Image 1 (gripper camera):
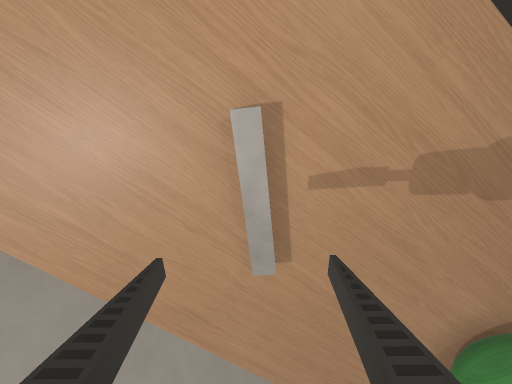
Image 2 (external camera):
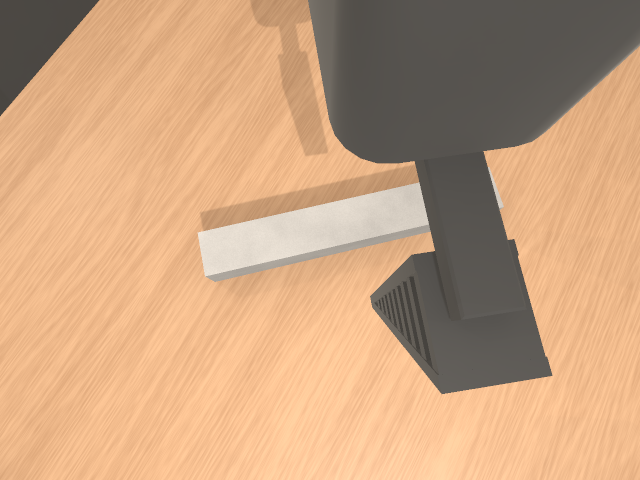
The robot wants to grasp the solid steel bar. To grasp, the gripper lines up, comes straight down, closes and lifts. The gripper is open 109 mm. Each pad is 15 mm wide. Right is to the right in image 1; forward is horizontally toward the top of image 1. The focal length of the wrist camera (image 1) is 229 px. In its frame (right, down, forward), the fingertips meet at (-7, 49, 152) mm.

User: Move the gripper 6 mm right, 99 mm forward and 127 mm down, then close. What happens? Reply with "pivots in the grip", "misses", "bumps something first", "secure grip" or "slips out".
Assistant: pivots in the grip
